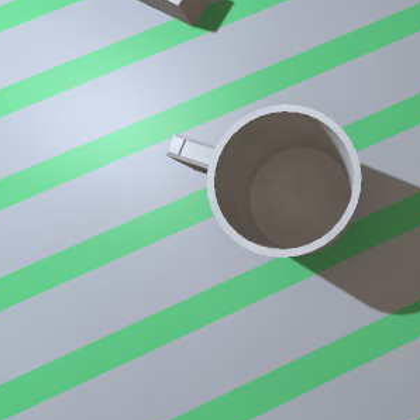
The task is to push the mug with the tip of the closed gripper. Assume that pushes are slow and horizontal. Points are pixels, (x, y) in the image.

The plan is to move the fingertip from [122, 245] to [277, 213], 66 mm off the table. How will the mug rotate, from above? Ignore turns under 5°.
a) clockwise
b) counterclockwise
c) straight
b

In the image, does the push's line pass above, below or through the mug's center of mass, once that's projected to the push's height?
Below it
